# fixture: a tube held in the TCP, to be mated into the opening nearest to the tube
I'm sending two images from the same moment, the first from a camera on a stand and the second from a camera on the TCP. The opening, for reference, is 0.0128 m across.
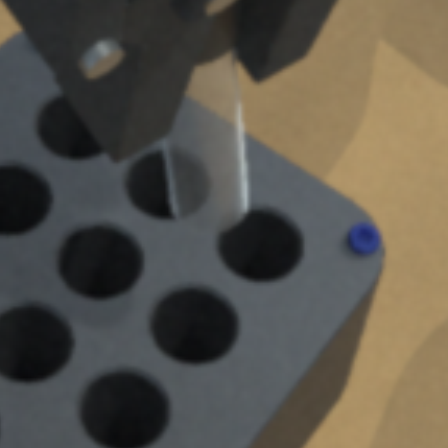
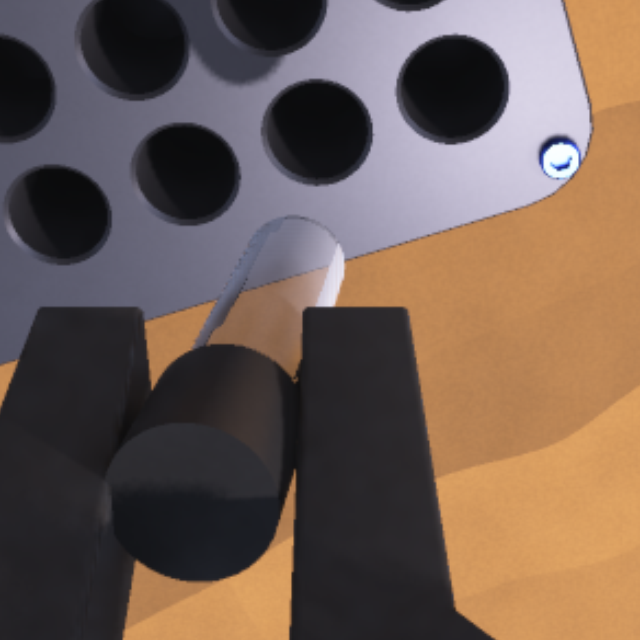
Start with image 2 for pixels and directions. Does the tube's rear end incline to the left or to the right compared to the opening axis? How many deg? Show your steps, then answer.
Tip at (295, 261)
50 mm back along its center line: (202, 476)
If it were straight, that would be at (274, 545)
The difference has a component of 74.7 px to the left
At about 13.63 px/mm, that's 74.7 / 13.63 = 5.5 mm
Its rear end leans asin(5.5 / 50) = 6° that way, so its tip points to the right
Answer: 6° left
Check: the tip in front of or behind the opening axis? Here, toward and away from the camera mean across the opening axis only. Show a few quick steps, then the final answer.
Image 2: tip at (295, 261), opening at (317, 133)
Image 1: tip at (210, 204), opening at (193, 323)
Let g be the gap along the axis, d the offset away from image 2's camera, and s the offset to the right in image 2
s ≈ -1.4 mm
In image 2 it looks 13.3 mm out along the axis: 0.34 g + 0.94 d + 0.01 s = 13.3
In image 1 it looks 16.2 mm out along the axis: 0.48 g - 0.66 d + 0.57 s = 16.2
Solving: g = 36.7 mm, d = 0.9 mm
Answer: behind
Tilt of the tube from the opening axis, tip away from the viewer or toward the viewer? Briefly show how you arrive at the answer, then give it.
If it were straight, the tube would be seen about 25° from end-on
It's seen about 20° from end-on
Its rear end leans 25 - 20 = 5° toward the viewer, so its tip points away from the viewer
Answer: away
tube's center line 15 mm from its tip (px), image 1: (203, 141)
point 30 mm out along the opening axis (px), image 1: (211, 220)
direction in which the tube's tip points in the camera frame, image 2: [0.10, -0.39, 0.92]
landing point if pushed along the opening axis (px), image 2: (305, 138)
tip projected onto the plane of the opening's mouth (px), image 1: (188, 332)
